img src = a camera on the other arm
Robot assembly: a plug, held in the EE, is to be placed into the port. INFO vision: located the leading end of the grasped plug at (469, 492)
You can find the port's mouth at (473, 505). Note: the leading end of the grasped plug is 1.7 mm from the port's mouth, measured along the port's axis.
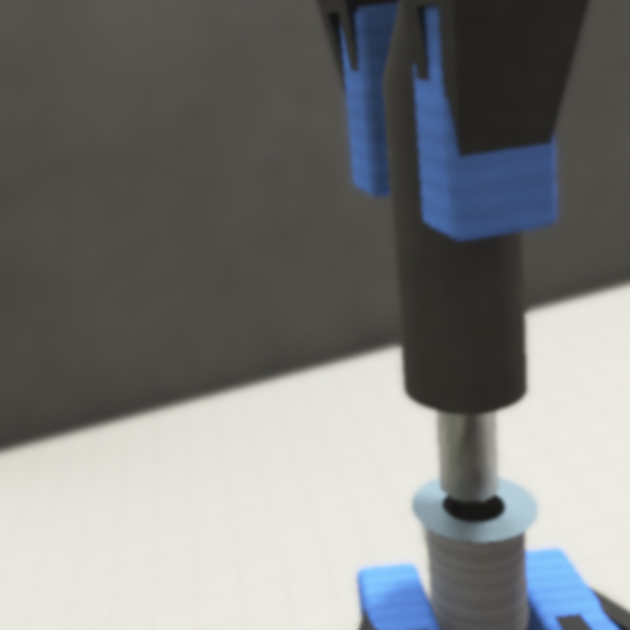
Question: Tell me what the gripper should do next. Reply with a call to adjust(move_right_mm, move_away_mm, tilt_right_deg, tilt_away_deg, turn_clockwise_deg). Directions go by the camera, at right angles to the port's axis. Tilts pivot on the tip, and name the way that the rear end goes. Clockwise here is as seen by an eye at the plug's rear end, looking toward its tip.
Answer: adjust(0.3, 0.4, 0, 0, 0)
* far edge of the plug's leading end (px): (469, 481)
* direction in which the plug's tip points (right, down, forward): [0.11, 0.96, 0.25]
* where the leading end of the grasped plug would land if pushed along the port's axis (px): (470, 507)
